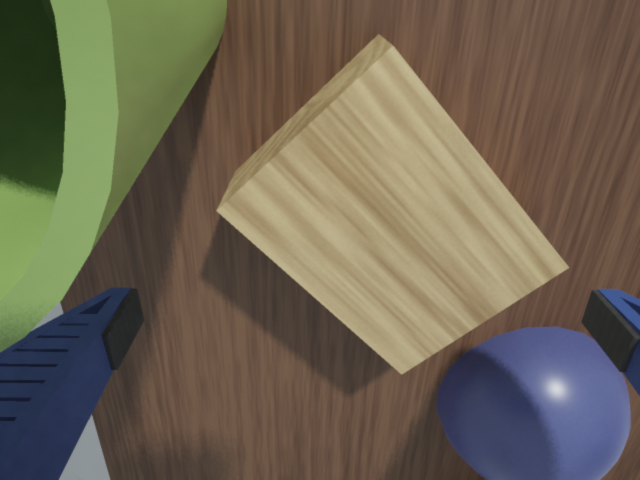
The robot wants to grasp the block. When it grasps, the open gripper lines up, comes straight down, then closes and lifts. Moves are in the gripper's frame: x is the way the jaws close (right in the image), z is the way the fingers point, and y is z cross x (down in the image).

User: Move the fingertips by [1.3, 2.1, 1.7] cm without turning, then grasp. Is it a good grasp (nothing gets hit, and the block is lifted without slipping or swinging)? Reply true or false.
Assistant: false

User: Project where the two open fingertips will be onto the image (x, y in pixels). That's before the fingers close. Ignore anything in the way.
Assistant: [216, 326] and [582, 328]

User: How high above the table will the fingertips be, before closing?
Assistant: 2.0 cm

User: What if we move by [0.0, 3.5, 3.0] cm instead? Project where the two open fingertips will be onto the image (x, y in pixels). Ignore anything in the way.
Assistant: [190, 335] and [513, 337]
